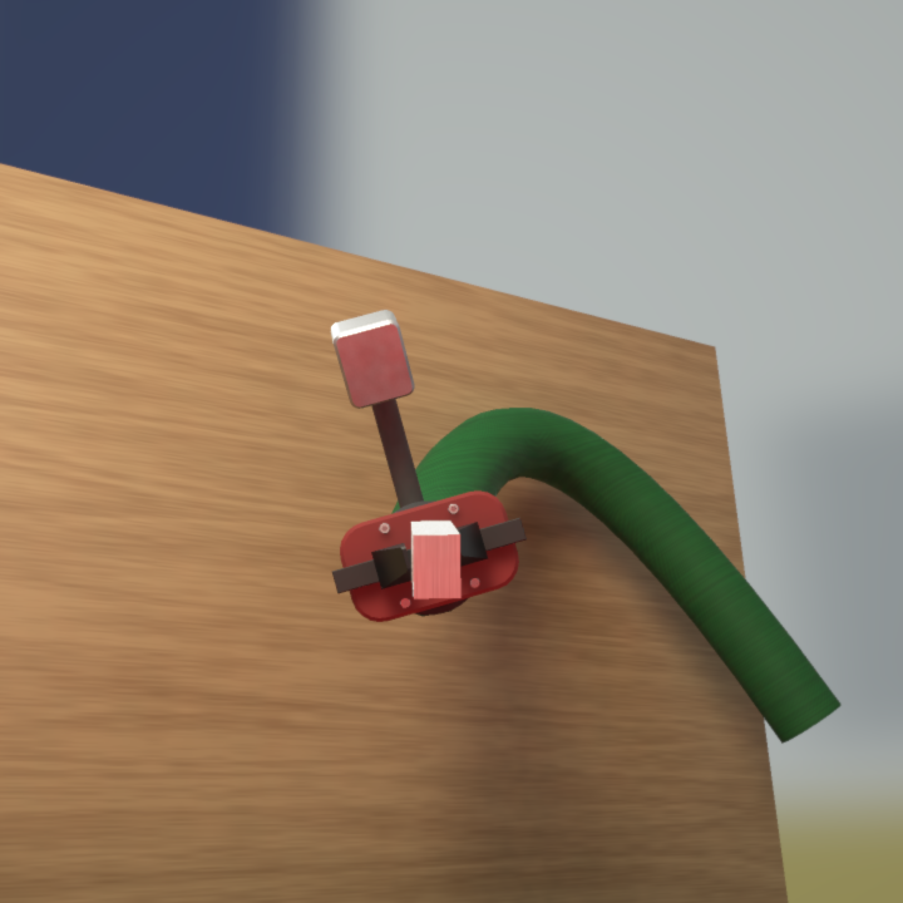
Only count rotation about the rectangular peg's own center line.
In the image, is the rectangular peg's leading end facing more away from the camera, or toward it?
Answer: Toward

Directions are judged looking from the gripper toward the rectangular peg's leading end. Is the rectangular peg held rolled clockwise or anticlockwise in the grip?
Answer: Anticlockwise

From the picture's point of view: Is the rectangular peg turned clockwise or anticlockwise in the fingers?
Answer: Clockwise
